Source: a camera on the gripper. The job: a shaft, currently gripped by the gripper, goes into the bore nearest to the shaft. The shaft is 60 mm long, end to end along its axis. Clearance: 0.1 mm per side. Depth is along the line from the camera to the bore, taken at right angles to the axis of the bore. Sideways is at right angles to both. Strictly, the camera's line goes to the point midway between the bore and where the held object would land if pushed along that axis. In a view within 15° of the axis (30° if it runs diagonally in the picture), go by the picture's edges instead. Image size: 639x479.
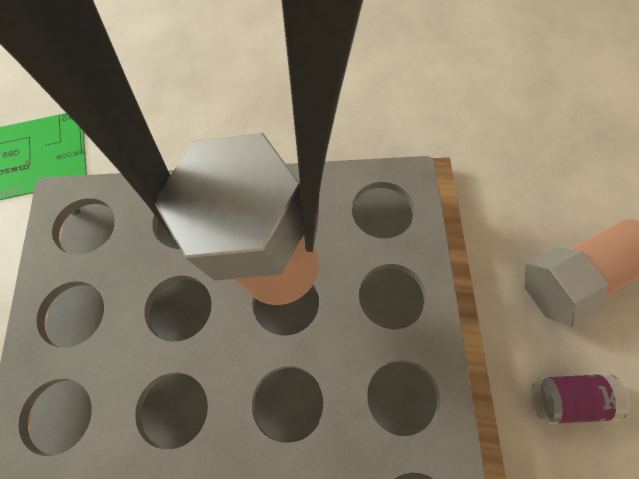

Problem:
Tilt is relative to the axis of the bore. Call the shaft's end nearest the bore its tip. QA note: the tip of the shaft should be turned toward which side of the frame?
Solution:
Left

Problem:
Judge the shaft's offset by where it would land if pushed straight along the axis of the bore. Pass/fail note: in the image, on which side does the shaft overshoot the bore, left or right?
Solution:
Right

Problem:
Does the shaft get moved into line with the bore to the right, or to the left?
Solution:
left

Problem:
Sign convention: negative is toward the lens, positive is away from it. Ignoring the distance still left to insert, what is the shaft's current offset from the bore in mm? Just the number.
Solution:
3

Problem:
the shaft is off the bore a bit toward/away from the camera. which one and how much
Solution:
away, 3 mm

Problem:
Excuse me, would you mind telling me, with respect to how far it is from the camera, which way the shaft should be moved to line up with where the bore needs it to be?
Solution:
Nearer the camera
